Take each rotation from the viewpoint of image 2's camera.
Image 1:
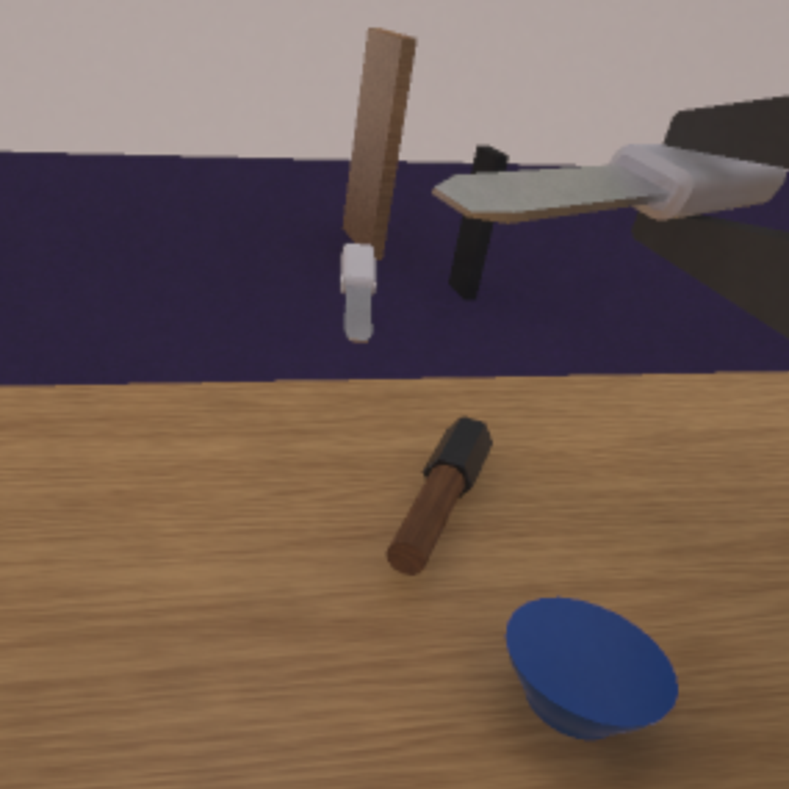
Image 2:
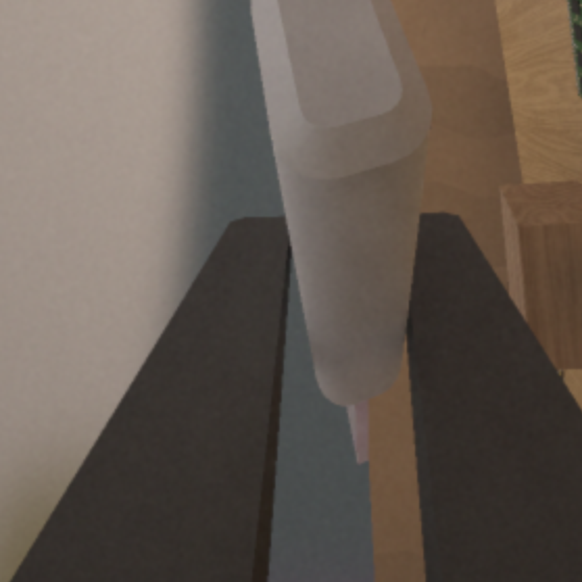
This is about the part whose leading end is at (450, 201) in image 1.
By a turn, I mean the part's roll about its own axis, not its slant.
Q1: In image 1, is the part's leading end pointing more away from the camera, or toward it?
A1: Toward

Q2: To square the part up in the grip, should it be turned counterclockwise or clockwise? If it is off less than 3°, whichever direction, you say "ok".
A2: Clockwise
